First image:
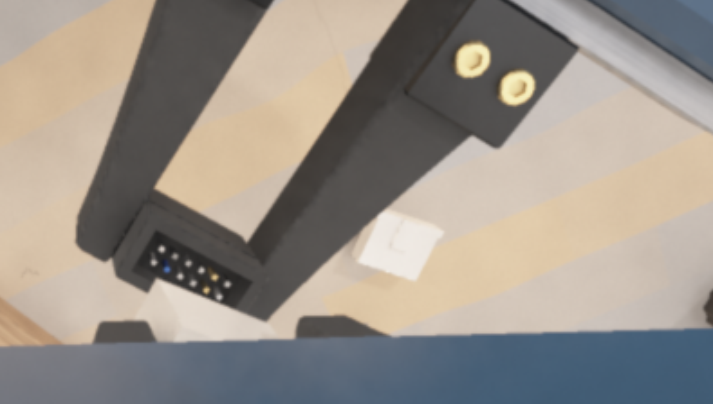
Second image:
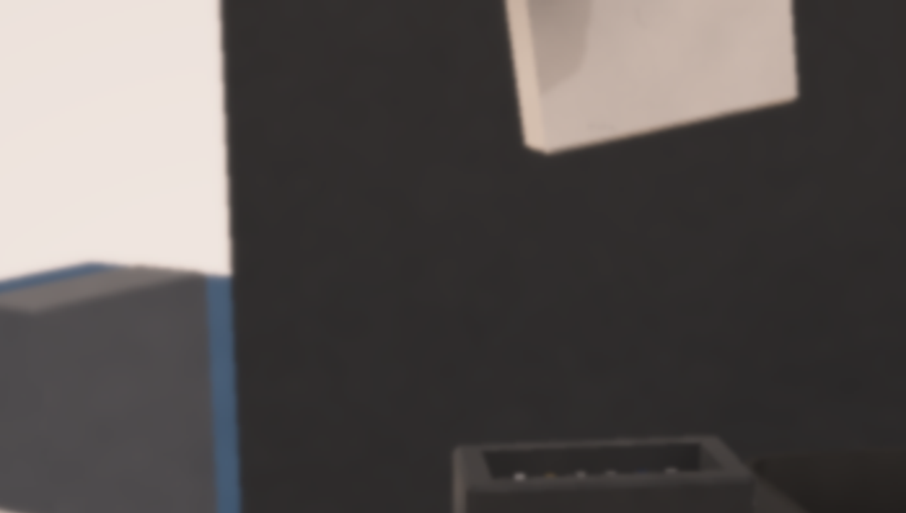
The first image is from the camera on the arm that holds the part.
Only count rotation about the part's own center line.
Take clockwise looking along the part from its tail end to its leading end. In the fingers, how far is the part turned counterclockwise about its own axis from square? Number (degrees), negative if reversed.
-27
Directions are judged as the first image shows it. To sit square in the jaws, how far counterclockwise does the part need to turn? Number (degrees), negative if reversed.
27
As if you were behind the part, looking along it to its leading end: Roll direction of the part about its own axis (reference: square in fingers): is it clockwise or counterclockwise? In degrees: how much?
27 degrees clockwise
